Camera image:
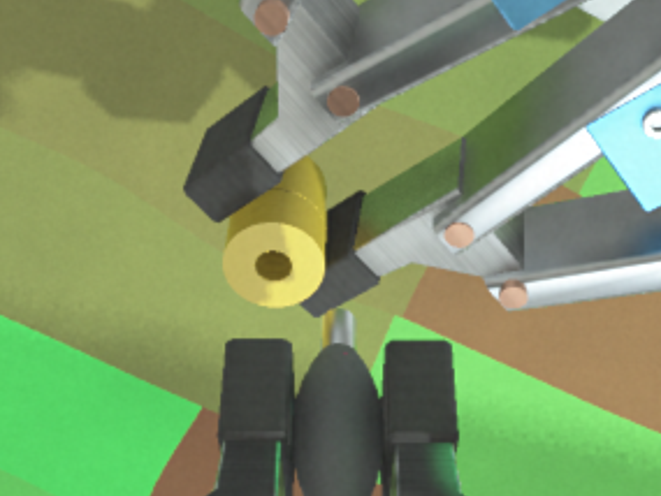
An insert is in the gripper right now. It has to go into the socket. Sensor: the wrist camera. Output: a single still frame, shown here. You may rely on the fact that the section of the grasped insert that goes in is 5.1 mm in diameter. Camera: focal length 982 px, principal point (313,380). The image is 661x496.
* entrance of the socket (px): (273,266)
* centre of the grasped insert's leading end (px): (338,320)
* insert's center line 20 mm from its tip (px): (337,416)
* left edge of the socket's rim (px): (255,265)
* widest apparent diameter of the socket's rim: 37 px
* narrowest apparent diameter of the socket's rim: 30 px
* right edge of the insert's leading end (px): (354,321)
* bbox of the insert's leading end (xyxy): [323, 308, 354, 332]
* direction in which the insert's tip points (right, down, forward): [0.02, -0.66, 0.75]
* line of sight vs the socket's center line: 35 deg
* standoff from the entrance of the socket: 15.2 mm
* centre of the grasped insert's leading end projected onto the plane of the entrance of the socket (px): (339,260)
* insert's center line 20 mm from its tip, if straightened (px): (337,416)
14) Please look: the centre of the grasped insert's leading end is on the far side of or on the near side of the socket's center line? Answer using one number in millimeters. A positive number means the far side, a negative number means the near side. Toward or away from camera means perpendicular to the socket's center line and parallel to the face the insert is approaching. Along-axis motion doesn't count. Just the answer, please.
-1.7
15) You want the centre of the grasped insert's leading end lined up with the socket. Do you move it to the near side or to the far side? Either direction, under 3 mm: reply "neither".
neither
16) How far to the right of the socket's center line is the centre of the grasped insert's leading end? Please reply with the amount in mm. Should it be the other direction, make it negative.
+10.2
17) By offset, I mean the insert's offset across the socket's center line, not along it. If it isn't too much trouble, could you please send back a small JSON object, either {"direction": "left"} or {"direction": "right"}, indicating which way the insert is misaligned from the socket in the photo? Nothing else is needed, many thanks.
{"direction": "right"}
